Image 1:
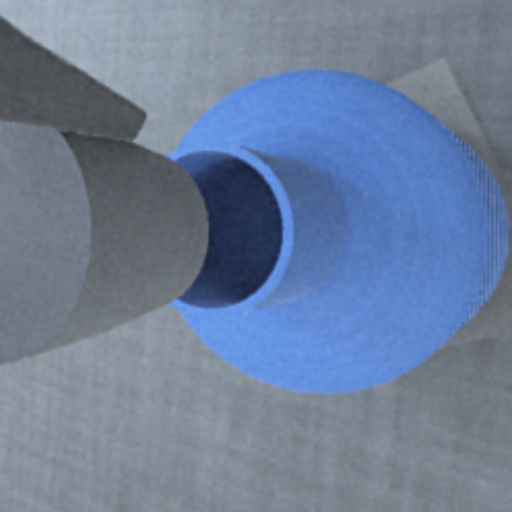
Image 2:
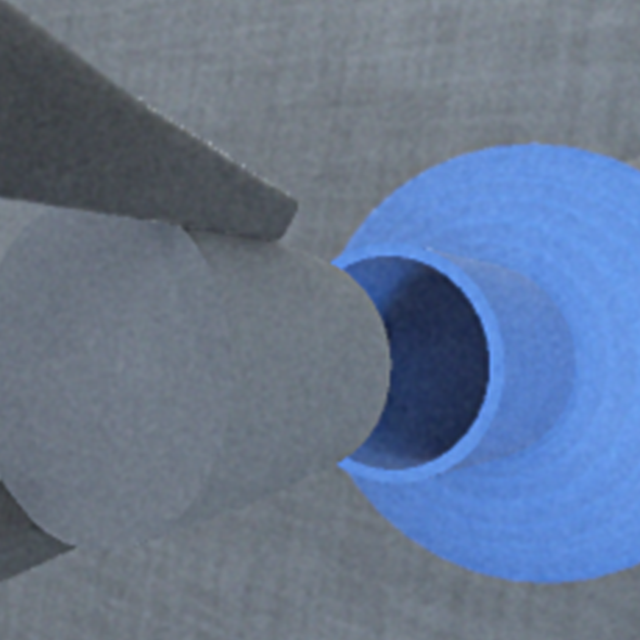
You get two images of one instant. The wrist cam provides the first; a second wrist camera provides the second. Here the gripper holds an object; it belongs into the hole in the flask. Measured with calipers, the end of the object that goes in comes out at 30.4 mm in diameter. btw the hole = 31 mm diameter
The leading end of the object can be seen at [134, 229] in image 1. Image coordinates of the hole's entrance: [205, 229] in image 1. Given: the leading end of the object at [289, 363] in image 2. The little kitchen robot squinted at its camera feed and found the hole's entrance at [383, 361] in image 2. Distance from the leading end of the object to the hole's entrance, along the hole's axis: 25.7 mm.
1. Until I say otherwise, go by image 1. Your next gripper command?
It's lined up and straight, so push it straight in.
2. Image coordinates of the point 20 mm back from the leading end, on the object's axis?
[58, 229]
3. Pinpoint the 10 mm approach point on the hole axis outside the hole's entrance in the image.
[180, 229]
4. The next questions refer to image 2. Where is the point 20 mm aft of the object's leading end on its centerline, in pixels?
[186, 365]
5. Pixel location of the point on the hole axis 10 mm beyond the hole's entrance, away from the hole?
[350, 362]
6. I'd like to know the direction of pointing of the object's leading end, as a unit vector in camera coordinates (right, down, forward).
[0.62, 0.05, 0.78]
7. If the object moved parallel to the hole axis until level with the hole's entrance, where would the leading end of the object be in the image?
[383, 361]
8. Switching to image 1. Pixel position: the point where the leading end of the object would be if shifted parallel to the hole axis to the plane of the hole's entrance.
[204, 229]
